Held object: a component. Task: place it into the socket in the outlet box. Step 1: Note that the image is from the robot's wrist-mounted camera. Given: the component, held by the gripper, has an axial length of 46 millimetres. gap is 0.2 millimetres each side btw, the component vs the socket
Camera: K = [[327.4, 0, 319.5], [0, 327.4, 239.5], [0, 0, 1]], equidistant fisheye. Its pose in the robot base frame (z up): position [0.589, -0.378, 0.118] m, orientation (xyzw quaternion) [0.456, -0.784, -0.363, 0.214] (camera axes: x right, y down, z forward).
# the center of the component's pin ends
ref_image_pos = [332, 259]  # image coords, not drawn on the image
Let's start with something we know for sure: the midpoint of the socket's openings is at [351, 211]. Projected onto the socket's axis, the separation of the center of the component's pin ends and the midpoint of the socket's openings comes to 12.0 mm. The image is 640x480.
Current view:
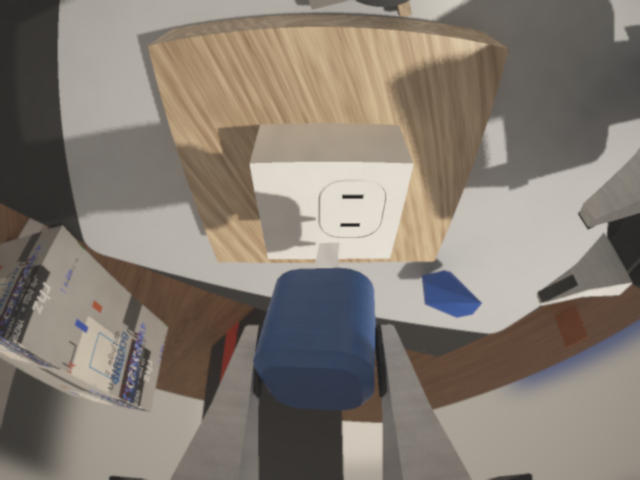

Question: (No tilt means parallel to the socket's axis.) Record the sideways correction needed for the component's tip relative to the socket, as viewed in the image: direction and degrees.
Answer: Left, 6°

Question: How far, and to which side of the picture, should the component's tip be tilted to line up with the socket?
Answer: 6° to the left

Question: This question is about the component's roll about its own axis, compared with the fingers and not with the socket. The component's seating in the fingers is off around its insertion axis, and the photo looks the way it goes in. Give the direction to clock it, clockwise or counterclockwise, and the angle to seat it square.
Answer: clockwise, 8°

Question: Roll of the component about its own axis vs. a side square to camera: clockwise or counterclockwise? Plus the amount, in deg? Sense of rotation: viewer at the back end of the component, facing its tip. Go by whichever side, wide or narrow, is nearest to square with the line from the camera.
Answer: 12° counterclockwise

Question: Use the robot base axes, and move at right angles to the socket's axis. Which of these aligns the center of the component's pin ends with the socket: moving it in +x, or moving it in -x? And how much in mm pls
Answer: 5.2 mm +x

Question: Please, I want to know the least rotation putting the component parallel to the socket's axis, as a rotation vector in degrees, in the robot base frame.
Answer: [0, -14, 0]

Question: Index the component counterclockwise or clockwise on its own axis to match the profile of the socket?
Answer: clockwise

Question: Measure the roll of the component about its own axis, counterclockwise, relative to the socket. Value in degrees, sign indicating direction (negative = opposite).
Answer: 9

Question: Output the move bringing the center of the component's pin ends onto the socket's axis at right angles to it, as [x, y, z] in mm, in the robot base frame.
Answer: [5.2, -10.2, 0.0]

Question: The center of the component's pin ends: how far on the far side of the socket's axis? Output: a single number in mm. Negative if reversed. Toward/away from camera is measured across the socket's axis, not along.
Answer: 9.0

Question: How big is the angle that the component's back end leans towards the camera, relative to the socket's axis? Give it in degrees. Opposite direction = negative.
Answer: 12

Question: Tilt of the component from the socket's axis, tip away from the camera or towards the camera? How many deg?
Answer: 12° away

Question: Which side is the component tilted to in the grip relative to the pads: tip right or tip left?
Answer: right
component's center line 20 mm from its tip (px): [325, 307]
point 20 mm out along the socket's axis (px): [356, 261]
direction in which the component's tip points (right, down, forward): [0.11, -0.61, 0.78]
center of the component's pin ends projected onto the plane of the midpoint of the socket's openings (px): [331, 231]
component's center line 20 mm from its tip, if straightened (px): [334, 315]
